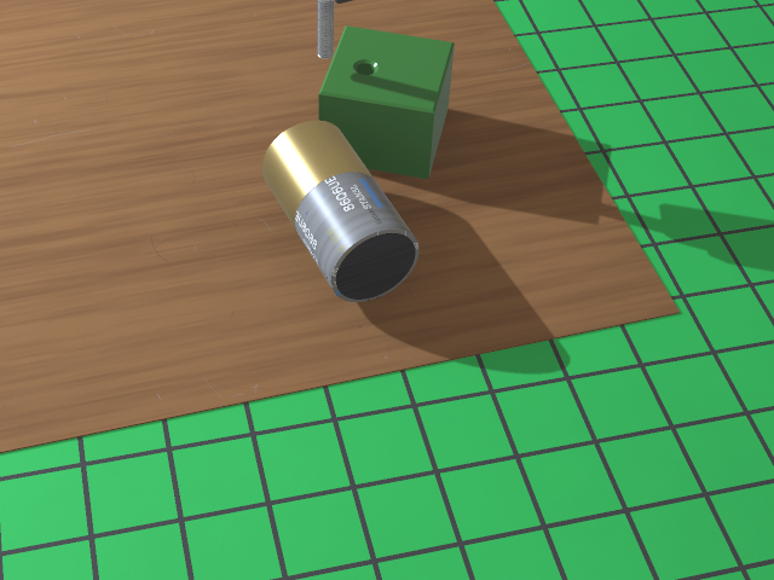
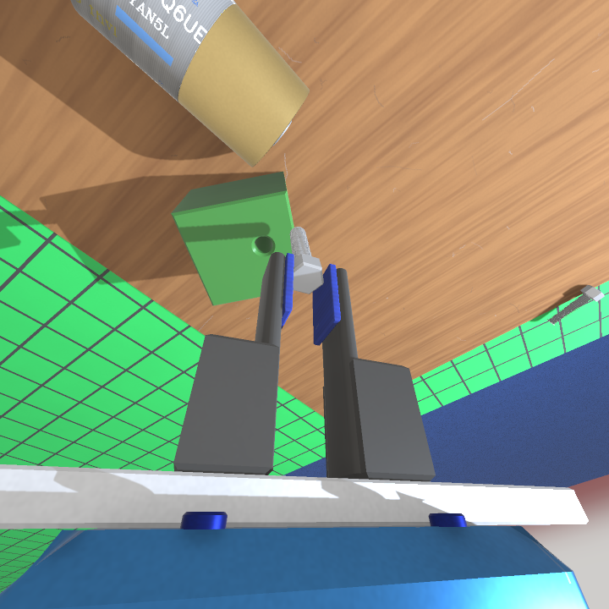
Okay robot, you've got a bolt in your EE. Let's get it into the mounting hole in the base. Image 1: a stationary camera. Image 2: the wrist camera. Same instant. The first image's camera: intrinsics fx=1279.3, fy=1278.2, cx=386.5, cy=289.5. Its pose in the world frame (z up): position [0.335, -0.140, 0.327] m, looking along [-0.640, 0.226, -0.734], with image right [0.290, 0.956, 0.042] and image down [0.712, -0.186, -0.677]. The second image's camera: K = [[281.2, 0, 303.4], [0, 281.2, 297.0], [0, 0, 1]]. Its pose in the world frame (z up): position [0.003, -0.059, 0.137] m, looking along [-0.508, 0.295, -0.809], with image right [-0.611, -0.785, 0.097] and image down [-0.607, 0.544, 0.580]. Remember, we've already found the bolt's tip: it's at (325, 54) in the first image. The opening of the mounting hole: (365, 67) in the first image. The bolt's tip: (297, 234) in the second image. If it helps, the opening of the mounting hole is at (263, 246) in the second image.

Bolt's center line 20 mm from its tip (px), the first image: (325, 9)
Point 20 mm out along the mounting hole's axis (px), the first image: (367, 22)
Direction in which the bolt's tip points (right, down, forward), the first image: [-0.04, 0.67, 0.74]
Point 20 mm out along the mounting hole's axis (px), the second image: (262, 271)
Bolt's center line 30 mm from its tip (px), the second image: (305, 275)
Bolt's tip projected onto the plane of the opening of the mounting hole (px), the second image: (296, 227)
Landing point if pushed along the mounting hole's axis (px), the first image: (325, 69)
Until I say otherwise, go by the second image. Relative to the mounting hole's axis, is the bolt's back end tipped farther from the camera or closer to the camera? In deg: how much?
0°
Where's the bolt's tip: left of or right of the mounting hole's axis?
Right
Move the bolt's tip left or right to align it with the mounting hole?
Left
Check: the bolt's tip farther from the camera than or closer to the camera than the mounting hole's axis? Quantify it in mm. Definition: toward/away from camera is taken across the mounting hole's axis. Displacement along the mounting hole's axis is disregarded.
Closer, 7.2 mm
